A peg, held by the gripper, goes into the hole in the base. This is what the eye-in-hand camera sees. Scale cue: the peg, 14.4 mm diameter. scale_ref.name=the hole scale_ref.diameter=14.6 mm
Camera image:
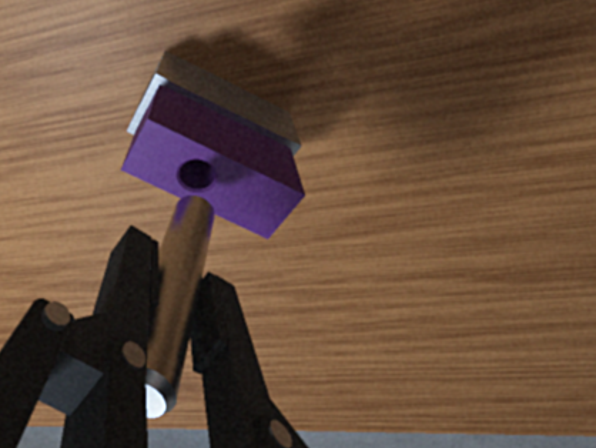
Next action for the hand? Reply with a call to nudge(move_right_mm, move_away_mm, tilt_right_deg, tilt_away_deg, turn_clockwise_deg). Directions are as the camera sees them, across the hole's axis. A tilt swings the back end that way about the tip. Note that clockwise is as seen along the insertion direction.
nudge(-0.5, -0.7, 7, 5, 0)
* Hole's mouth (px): [196, 176]
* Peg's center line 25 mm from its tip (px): [182, 255]
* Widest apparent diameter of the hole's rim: 36 px
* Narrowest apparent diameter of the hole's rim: 30 px
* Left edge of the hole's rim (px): [178, 174]
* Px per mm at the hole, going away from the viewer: 2.1
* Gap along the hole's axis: 20 mm
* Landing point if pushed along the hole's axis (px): [197, 177]
